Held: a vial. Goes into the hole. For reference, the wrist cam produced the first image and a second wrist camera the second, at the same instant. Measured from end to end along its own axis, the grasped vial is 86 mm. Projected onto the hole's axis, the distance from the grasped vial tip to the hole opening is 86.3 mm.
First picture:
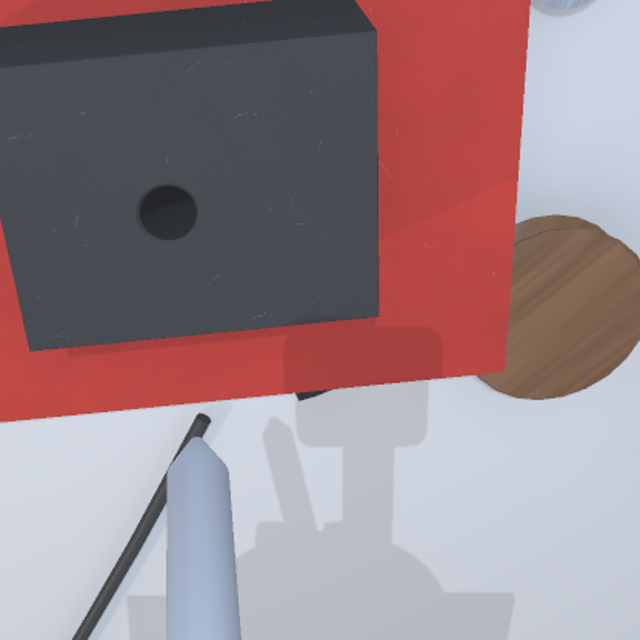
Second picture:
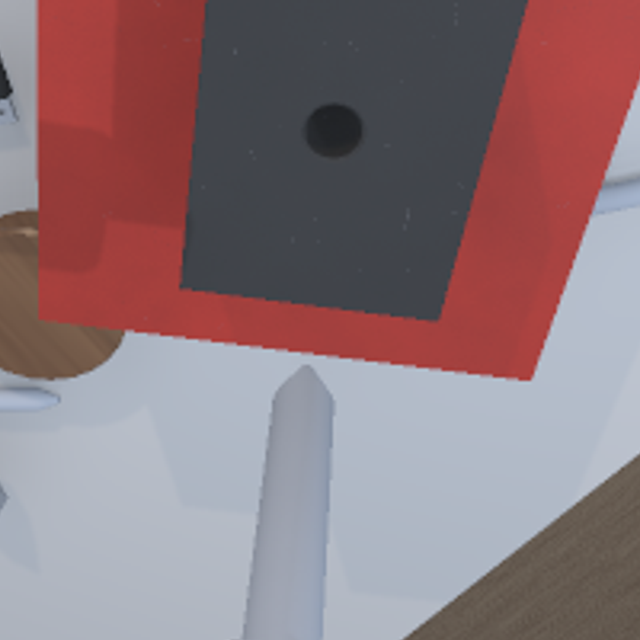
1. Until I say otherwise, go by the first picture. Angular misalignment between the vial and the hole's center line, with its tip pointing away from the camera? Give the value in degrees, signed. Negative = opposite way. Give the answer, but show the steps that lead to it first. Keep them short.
If it were straight, the vial would be seen about 34° from end-on
It's seen about 37° from end-on
Its tail end leans 37 - 34 = 3° away from the camera, so its tip points towards the camera
Answer: -3
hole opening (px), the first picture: (168, 214)
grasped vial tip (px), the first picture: (196, 442)
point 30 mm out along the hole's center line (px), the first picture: (168, 270)
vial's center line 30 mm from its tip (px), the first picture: (201, 571)
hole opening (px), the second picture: (333, 133)
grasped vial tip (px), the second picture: (306, 370)
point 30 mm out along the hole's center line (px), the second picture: (335, 194)
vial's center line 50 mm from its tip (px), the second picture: (285, 606)
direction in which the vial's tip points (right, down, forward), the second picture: [0.06, -0.58, 0.81]
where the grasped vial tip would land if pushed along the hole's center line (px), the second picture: (308, 145)
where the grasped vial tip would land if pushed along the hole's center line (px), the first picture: (188, 234)
